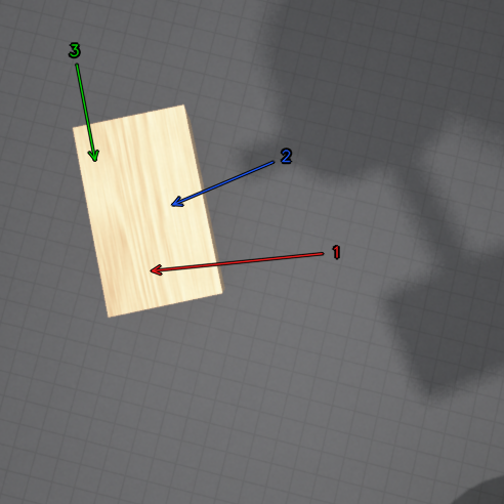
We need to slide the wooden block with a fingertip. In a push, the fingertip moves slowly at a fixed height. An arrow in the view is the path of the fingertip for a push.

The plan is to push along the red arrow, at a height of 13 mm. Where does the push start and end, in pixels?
From [322, 253] to [152, 270]

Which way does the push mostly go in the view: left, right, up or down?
left

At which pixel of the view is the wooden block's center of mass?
[152, 211]

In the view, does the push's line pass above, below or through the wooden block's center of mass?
Below it

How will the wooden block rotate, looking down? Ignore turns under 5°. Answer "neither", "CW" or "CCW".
CW
